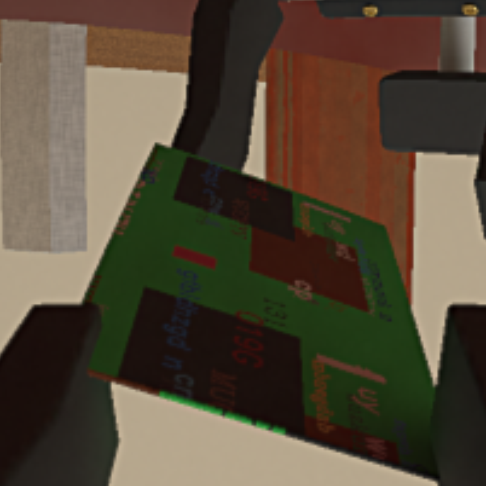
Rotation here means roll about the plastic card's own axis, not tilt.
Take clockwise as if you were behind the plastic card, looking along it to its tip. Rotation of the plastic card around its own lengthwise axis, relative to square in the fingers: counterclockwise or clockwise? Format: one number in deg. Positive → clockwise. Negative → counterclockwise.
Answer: +21

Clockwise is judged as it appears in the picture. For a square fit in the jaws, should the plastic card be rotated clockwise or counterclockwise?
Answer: Counterclockwise

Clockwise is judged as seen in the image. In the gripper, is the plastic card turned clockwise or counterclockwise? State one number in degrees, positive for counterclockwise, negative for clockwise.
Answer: -21

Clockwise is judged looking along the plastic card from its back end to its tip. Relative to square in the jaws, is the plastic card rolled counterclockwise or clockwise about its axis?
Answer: Clockwise

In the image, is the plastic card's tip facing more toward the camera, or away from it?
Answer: Away
